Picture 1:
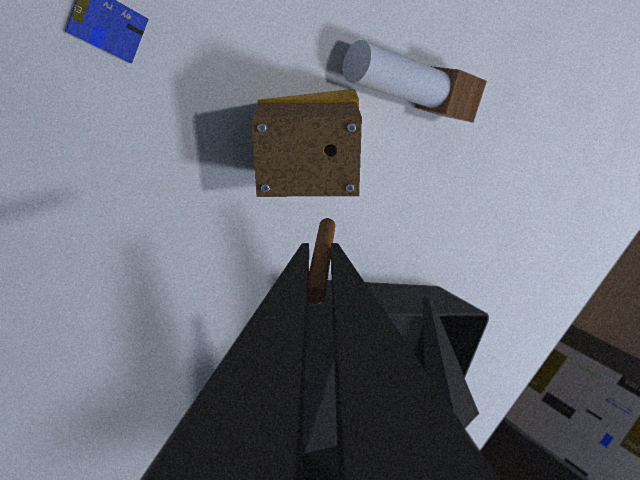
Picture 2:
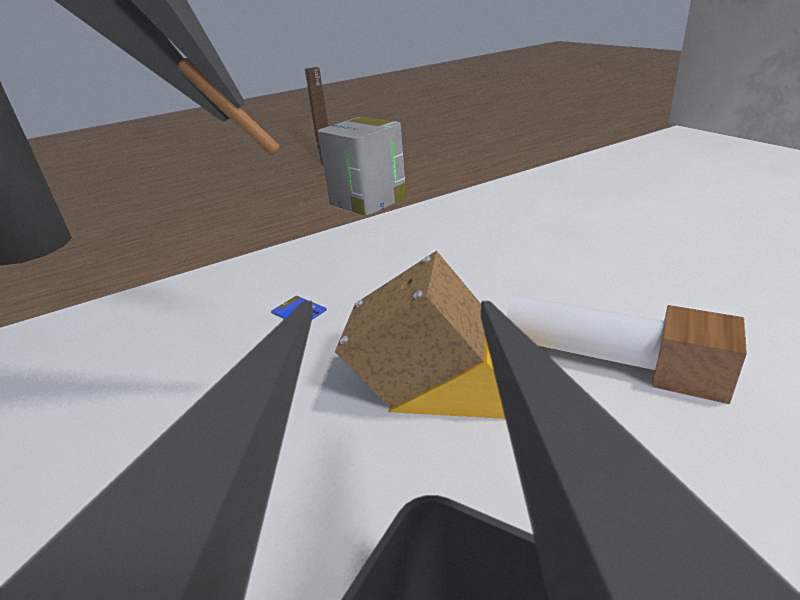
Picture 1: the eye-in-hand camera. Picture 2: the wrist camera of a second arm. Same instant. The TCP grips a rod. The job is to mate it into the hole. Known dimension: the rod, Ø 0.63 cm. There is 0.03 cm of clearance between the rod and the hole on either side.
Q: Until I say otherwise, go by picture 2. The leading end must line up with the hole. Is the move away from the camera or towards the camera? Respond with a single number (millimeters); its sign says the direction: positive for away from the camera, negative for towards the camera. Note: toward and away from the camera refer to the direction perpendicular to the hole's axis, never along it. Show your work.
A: Picture 2: leading end at (275, 151), hole at (406, 283)
Picture 1: leading end at (327, 224), hole at (330, 150)
Let g be the gap along the axis, d the offset away from picture 2's camera, and s the offset to the right in picture 2
s ≈ -4.7 mm
In picture 2 it looks 82.9 mm out along the axis: 0.95 g + 0.32 d = 82.9
In picture 1 it looks 28.1 mm out along the axis: 0.26 g - 0.89 d - 0.37 s = 28.1
Solving: g = 88.5 mm, d = -3.8 mm
Answer: 3.8

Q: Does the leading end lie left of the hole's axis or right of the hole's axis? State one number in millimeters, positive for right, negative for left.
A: -4.7
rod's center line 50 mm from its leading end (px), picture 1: (314, 294)
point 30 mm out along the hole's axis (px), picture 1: (331, 166)
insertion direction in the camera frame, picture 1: [0.00, -0.43, 0.90]
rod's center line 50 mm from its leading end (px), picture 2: (184, 64)
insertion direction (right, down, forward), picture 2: [0.63, 0.70, 0.33]
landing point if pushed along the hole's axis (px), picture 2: (401, 291)
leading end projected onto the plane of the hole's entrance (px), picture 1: (325, 159)
